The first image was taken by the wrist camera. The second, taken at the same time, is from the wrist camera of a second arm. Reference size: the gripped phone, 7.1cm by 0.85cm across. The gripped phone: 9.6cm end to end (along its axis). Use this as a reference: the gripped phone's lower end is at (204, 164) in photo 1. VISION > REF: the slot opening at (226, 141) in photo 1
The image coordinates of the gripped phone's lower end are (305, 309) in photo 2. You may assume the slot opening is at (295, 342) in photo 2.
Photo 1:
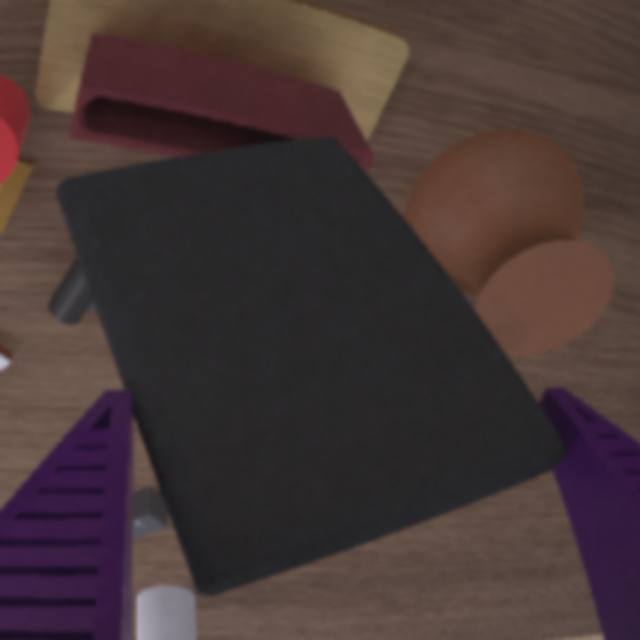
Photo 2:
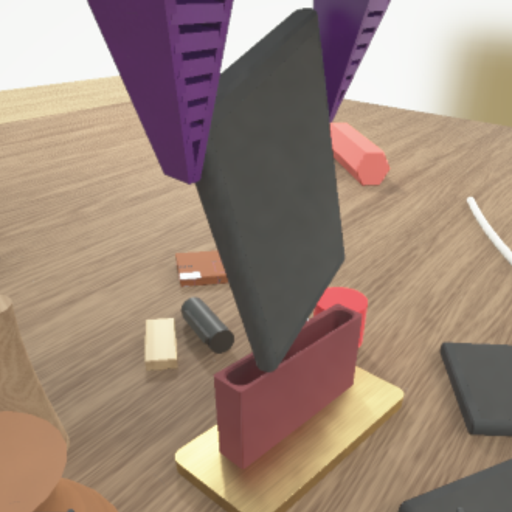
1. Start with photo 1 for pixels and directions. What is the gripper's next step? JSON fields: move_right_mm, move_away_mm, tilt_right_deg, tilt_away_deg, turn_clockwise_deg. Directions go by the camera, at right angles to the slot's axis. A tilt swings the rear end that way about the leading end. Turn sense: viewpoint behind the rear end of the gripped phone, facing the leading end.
{"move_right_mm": 6.3, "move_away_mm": 1.7, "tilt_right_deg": -16, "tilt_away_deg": -7, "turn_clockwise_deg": 14}
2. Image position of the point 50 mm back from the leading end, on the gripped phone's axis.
(295, 311)
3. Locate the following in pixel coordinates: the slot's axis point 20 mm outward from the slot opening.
(234, 182)
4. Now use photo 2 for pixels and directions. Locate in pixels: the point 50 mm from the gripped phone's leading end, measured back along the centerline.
(282, 202)
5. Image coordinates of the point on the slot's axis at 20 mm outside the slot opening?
(297, 299)
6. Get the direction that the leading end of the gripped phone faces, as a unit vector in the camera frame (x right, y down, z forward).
[0.14, 0.63, 0.77]
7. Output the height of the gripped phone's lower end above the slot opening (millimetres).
13 mm
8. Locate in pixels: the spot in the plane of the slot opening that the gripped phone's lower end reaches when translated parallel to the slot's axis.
(303, 335)
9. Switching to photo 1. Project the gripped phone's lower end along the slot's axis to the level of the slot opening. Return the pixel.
(201, 139)
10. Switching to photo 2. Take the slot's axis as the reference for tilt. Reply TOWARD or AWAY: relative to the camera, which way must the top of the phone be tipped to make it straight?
AWAY
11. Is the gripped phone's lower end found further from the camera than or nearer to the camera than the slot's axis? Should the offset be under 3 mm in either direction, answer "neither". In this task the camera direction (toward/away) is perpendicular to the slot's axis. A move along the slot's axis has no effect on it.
Further
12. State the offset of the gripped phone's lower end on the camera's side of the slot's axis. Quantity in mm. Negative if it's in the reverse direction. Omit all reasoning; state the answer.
-6
